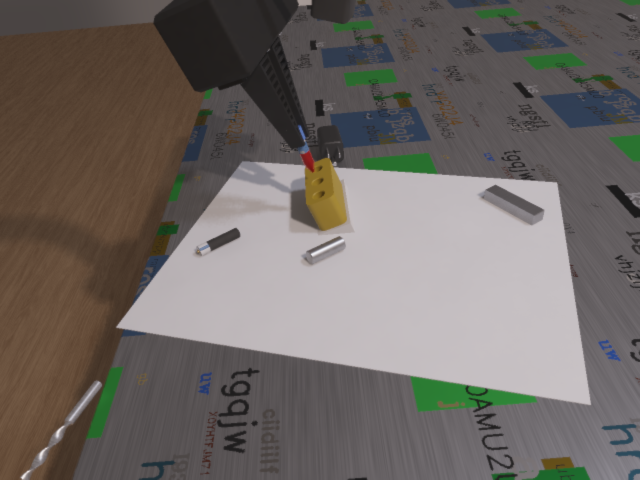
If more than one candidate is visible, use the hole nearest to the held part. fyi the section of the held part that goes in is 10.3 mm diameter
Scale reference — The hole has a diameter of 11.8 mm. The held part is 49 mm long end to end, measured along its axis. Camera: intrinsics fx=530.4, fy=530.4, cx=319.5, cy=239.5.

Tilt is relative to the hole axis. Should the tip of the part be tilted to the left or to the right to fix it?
The tip should be tilted to the right.
